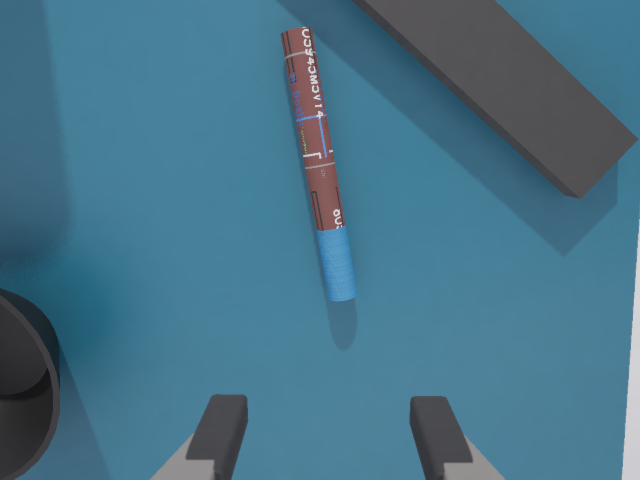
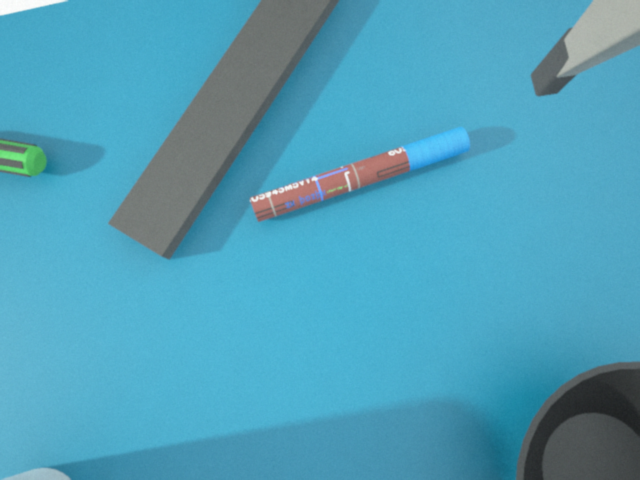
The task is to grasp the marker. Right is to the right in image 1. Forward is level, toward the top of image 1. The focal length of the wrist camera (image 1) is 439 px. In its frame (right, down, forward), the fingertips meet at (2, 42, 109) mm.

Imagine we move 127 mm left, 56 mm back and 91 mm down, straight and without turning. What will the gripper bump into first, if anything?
Nothing
